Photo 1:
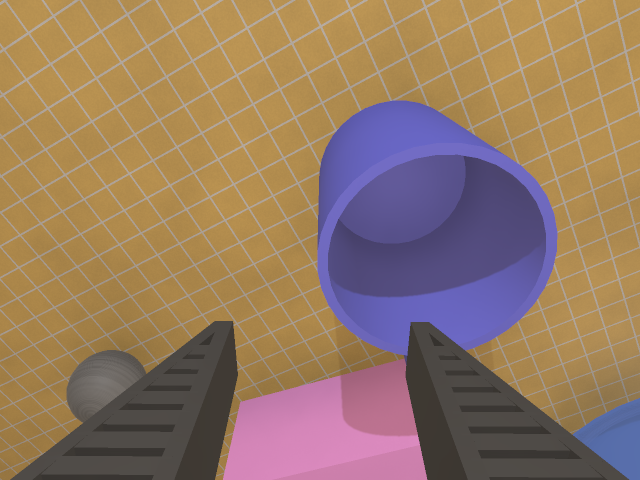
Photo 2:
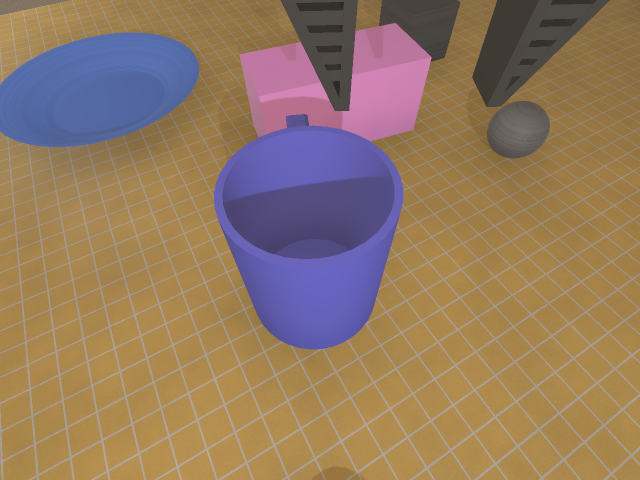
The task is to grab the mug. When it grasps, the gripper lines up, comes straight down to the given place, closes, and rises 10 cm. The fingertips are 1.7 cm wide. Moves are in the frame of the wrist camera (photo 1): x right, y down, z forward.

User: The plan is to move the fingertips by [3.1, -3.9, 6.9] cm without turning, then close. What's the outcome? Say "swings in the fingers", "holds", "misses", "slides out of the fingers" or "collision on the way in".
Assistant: collision on the way in
